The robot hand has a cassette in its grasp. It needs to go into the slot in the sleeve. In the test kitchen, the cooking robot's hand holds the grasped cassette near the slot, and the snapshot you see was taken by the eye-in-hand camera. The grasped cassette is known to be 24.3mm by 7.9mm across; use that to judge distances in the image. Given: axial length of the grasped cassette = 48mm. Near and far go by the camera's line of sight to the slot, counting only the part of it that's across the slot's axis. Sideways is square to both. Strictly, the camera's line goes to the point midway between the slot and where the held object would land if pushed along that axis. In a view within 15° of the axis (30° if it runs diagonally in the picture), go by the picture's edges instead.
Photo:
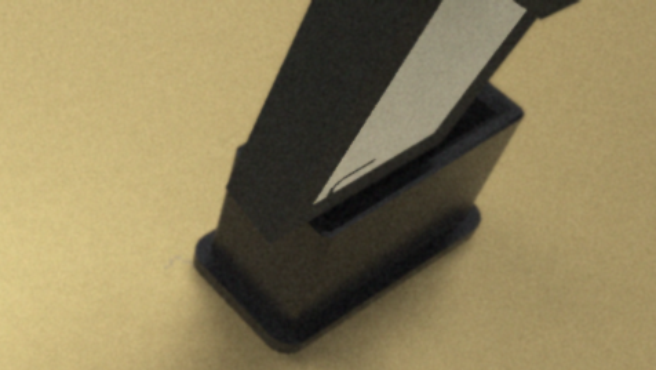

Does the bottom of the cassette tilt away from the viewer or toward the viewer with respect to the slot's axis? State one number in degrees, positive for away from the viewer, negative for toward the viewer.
8
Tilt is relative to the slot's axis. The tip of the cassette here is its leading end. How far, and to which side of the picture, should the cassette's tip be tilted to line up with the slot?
7° to the right
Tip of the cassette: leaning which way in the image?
Left
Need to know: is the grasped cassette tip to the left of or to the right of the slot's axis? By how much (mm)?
Left, 3.5 mm
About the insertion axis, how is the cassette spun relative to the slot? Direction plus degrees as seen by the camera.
CW 2°
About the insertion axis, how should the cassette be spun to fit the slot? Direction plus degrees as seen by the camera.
CCW 2°
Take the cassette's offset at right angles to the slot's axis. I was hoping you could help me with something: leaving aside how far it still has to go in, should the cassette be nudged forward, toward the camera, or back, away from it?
back
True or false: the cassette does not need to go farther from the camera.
False
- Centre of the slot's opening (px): [383, 129]
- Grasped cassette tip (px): [334, 165]
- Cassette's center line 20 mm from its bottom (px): [409, 45]
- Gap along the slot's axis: 1.4 mm
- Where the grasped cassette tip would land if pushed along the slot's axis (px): [331, 173]
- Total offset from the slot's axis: 9.5 mm
